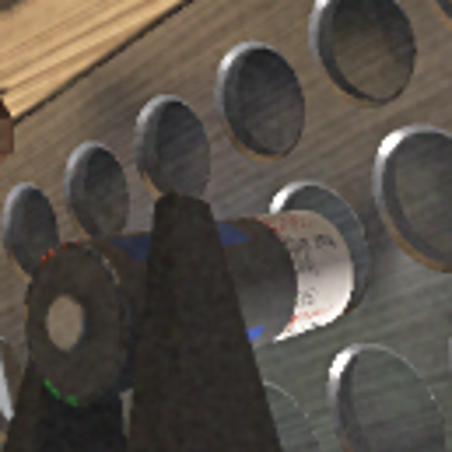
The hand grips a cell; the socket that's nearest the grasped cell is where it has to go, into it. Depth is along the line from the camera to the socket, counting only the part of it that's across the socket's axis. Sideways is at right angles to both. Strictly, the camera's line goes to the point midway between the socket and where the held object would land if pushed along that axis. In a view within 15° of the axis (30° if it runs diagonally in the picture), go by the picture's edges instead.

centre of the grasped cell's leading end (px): [307, 265]
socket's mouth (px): [316, 247]
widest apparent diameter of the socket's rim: 128 px
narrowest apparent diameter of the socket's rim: 87 px
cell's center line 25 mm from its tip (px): [208, 289]
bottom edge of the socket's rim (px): [339, 309]
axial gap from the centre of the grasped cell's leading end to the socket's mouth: 5 mm
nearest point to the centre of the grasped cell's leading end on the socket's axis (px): [293, 255]
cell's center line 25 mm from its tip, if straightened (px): [186, 312]
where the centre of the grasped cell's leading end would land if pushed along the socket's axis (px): [329, 257]
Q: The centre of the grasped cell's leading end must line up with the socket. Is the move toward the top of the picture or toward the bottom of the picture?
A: up
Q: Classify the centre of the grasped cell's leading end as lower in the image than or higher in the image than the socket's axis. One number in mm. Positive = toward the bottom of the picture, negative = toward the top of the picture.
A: 2
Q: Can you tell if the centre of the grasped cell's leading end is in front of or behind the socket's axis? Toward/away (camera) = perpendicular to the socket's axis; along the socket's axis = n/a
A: in front
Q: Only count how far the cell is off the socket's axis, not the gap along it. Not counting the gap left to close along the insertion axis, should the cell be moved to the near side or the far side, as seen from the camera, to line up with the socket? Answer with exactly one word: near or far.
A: far
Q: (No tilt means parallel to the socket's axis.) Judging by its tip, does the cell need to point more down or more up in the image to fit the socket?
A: up
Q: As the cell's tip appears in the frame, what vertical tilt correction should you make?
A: Tip tilted up
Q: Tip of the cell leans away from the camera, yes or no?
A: Yes
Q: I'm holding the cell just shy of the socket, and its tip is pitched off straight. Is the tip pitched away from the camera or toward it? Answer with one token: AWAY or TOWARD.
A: AWAY
